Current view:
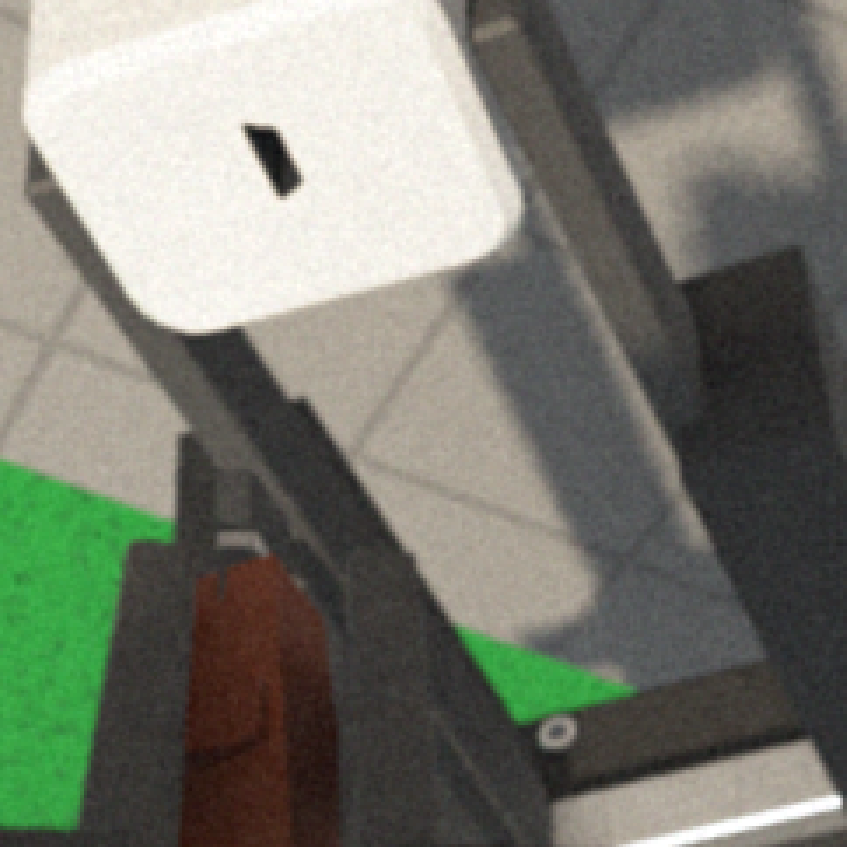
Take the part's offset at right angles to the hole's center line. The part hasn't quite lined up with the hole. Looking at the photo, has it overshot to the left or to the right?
It has overshot to the left.

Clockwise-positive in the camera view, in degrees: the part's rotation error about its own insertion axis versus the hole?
-5°

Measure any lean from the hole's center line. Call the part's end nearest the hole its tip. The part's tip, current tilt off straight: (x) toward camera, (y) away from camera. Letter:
y

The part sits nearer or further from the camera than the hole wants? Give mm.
Nearer, 3.2 mm.

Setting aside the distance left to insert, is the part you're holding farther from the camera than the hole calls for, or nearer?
Nearer
